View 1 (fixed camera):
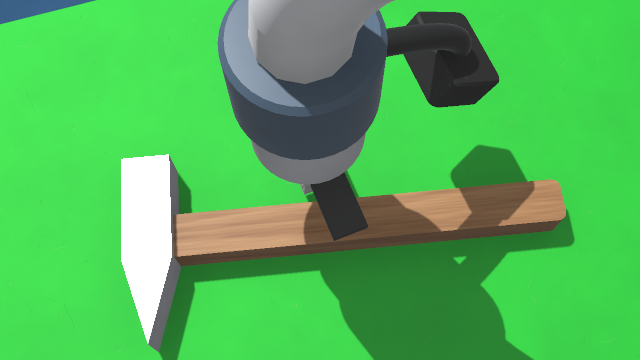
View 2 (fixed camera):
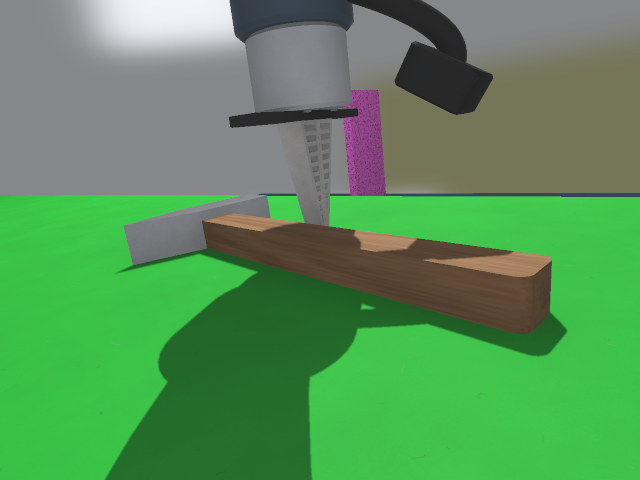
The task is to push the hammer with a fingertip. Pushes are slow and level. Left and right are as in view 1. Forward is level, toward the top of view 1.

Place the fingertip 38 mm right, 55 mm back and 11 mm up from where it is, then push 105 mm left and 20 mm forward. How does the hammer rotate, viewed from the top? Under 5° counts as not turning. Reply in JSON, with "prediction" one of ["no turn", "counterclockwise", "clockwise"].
{"prediction": "counterclockwise"}
